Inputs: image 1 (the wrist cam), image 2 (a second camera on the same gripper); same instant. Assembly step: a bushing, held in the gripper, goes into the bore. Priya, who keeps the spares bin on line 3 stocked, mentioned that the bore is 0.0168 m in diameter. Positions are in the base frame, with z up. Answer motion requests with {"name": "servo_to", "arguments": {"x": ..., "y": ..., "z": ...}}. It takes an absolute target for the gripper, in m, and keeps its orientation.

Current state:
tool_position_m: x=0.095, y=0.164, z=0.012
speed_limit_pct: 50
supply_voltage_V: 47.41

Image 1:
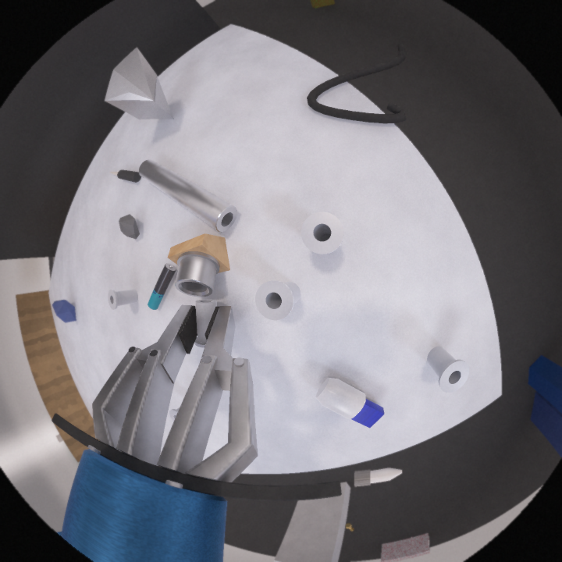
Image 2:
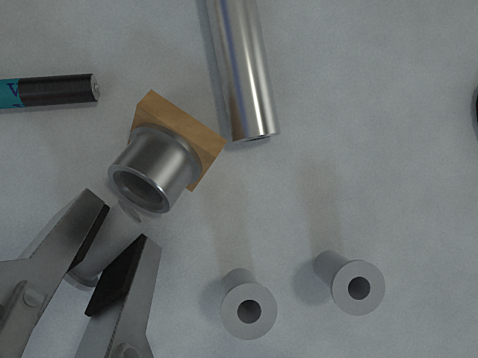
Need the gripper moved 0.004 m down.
{"name": "servo_to", "arguments": {"x": 0.095, "y": 0.164, "z": 0.008}}
